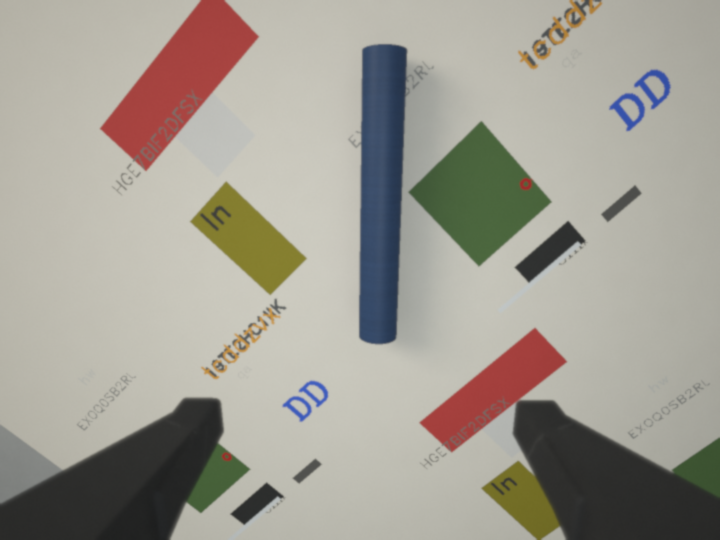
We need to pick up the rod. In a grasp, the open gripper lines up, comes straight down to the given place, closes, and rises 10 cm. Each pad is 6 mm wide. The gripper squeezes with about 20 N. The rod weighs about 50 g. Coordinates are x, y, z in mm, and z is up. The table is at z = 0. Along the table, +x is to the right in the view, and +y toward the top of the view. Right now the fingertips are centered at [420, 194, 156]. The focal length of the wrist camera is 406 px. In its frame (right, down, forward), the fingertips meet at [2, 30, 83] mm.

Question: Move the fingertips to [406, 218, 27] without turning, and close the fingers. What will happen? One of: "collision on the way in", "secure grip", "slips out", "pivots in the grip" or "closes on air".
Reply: closes on air

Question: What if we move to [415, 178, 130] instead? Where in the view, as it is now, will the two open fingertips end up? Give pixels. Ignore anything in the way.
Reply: [242, 409] and [456, 411]

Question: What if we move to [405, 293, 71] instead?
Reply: [240, 16] and [411, 14]
